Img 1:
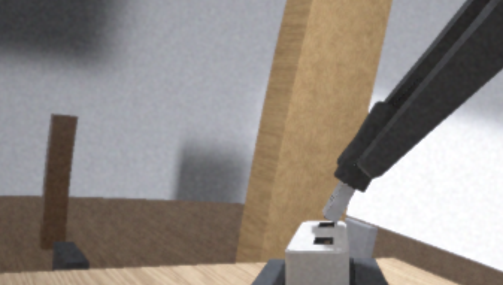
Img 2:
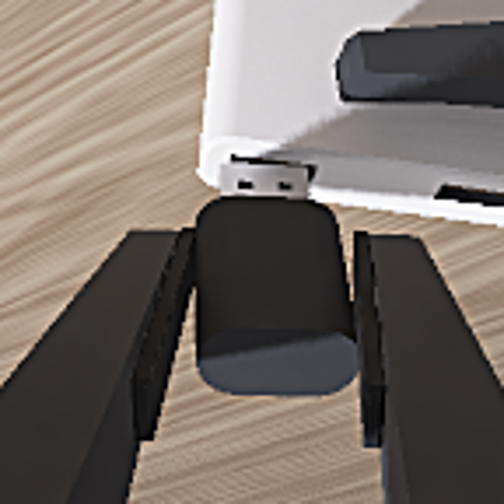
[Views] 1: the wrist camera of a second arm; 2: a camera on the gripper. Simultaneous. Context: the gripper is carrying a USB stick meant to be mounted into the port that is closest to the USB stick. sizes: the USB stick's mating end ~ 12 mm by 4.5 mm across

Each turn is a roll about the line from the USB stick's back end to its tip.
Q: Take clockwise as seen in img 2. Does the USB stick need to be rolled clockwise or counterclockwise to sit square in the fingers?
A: Counterclockwise
